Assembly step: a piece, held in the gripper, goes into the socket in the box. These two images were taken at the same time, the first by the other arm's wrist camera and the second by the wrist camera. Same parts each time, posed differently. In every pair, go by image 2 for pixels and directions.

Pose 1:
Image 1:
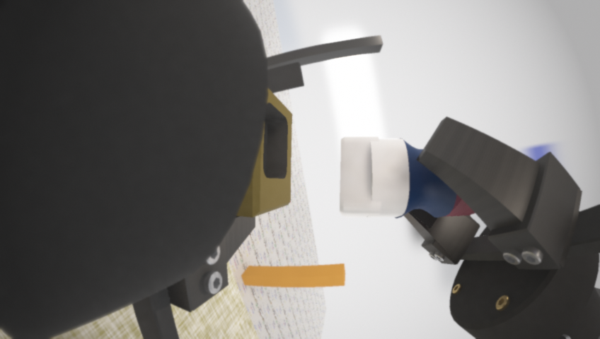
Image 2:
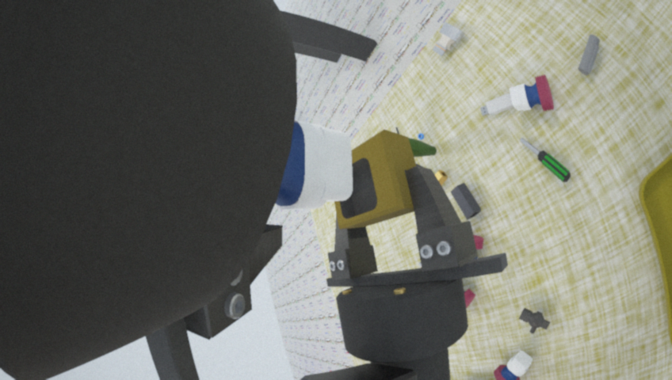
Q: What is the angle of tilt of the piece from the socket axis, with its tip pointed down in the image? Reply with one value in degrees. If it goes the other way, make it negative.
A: 0

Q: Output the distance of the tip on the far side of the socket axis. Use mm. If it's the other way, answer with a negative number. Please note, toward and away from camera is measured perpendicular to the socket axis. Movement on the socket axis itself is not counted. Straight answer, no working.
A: -11

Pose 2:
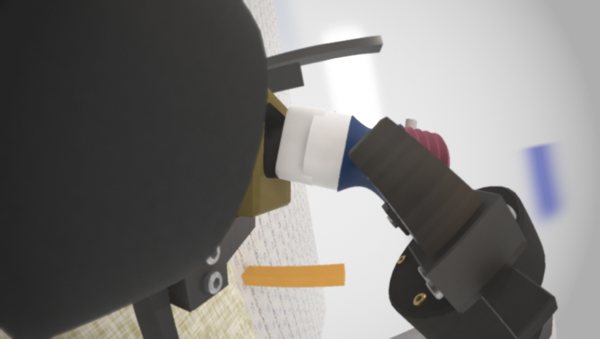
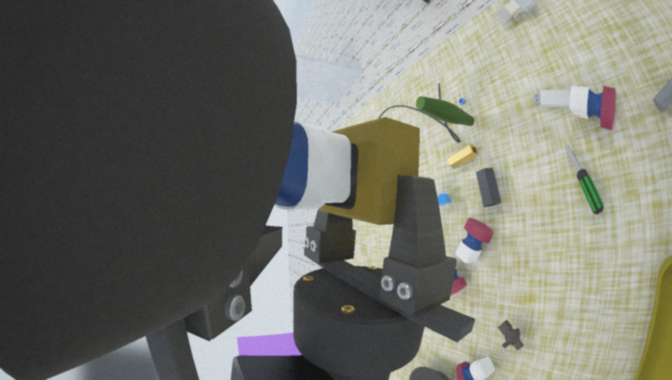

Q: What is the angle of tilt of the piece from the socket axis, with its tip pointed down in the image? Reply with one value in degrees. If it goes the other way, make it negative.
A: +1

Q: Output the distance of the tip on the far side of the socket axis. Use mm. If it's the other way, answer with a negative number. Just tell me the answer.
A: 0
